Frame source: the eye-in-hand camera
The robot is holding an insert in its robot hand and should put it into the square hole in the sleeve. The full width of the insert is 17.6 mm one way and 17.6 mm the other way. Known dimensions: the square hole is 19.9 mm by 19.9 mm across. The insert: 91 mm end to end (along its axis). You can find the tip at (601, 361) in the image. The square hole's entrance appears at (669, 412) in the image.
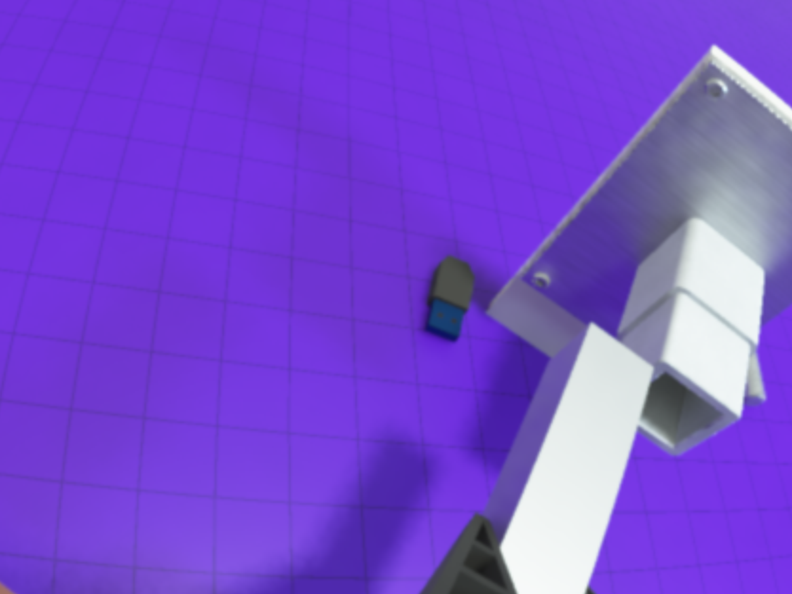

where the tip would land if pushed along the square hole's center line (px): (609, 337)

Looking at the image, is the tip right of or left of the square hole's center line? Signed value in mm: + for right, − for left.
-19.3
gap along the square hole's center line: 8.1 mm
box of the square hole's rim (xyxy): [616, 372, 723, 447]
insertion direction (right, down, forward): [0.37, -0.68, 0.63]
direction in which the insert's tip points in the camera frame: [0.38, -0.68, 0.63]

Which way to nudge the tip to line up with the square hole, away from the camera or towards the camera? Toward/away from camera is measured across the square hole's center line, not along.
away

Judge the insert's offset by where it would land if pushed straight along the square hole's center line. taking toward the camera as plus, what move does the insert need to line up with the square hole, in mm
-20.0 mm
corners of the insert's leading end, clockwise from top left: (556, 358), (593, 324), (648, 364), (608, 394)
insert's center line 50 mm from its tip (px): (532, 546)
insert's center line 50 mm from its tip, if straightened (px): (533, 547)

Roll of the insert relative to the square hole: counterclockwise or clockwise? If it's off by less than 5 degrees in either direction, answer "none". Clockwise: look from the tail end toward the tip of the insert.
none
